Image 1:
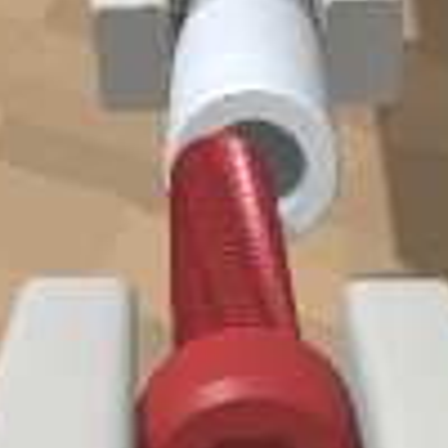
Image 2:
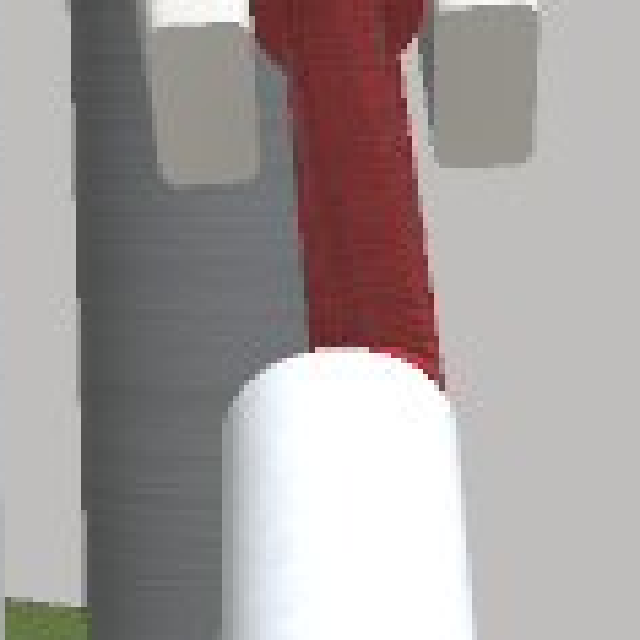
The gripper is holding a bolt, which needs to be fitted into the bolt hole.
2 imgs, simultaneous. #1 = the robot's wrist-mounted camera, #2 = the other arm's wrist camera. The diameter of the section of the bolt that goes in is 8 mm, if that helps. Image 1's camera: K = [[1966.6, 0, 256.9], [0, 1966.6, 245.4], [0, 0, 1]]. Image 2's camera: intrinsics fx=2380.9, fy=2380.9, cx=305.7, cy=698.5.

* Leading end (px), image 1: (220, 178)
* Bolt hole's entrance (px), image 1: (253, 170)
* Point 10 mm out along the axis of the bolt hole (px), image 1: (255, 215)
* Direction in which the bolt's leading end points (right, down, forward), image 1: [-0.05, -0.37, 0.93]
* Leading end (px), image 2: (380, 405)
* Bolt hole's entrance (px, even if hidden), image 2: (339, 433)
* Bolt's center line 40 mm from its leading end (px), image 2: (337, 21)
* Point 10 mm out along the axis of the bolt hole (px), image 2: (334, 321)
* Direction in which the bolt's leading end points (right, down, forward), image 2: [0.05, 0.75, -0.66]
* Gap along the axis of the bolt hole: 2.3 mm
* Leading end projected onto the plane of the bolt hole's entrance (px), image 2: (382, 431)
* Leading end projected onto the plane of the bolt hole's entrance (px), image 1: (220, 169)

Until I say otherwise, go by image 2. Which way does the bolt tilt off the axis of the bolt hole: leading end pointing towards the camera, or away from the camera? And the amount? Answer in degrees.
0 degrees

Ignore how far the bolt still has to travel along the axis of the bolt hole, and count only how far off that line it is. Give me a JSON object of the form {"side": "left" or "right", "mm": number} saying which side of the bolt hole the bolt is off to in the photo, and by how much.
{"side": "right", "mm": 2.5}
